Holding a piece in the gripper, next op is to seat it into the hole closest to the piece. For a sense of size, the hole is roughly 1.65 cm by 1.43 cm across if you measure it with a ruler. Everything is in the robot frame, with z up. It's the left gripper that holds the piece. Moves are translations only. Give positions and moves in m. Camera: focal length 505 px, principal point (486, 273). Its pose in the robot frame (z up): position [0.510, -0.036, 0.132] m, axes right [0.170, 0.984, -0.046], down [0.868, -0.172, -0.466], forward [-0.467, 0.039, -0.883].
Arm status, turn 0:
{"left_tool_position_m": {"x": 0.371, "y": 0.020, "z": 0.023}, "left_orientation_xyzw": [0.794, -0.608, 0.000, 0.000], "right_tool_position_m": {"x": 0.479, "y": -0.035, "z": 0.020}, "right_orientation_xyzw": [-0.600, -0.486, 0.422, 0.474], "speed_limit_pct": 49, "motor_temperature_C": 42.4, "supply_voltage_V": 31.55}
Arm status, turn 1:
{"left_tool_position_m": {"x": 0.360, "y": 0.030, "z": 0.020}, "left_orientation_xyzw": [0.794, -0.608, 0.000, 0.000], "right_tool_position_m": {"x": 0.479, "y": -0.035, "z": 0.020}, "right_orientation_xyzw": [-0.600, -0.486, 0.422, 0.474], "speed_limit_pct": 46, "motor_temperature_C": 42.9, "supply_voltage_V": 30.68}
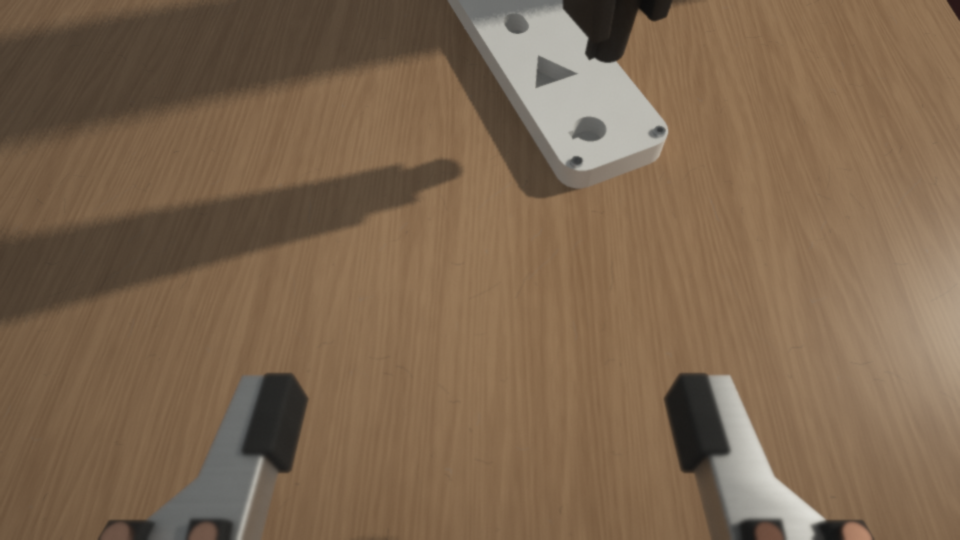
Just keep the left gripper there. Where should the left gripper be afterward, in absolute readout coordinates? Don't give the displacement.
{"x": 0.360, "y": 0.030, "z": 0.020}

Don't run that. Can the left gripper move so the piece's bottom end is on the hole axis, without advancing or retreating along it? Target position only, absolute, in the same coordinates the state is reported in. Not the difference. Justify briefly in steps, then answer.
Now at {"x": 0.360, "y": 0.030, "z": 0.020}
Move by {"x": 0.007, "y": -0.004, "z": 0.000}
x: 0.360 + 0.007 = 0.367
y: 0.030 - 0.004 = 0.026
z: 0.020 + 0.000 = 0.020
Answer: {"x": 0.367, "y": 0.026, "z": 0.020}
